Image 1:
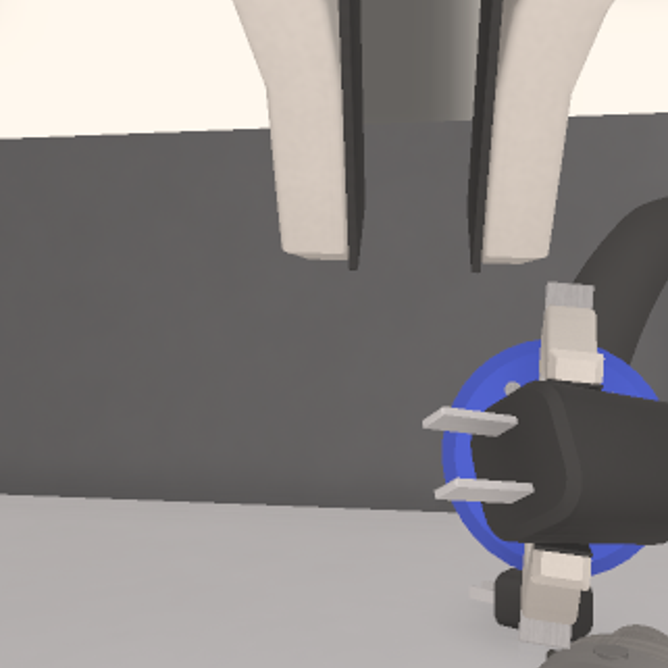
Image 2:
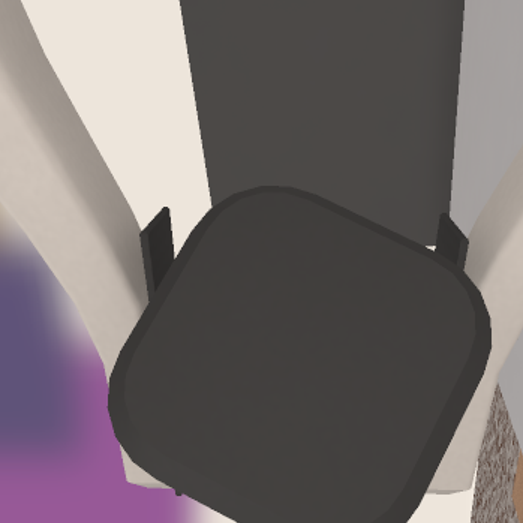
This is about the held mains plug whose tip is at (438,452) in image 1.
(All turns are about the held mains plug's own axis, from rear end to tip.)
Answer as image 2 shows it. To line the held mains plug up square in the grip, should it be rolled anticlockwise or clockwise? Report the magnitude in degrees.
anticlockwise, 26 degrees
